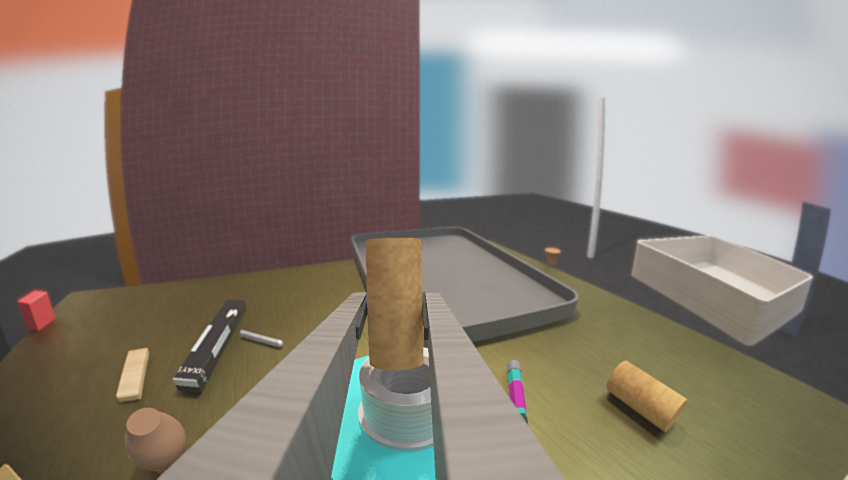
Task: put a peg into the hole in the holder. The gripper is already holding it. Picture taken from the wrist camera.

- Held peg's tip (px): (396, 362)
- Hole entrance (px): (407, 372)
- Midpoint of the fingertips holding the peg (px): (396, 297)
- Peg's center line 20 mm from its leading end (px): (394, 307)
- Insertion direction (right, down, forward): [0.00, 0.97, 0.26]
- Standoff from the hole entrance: 4.6 mm
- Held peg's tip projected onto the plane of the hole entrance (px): (397, 371)
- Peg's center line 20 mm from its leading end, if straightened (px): (394, 313)

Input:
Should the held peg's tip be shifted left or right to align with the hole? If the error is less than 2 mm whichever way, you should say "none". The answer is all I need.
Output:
Right

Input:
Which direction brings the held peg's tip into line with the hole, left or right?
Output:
Right

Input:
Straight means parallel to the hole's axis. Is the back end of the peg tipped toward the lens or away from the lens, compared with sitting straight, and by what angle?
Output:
Away from the lens, 20°
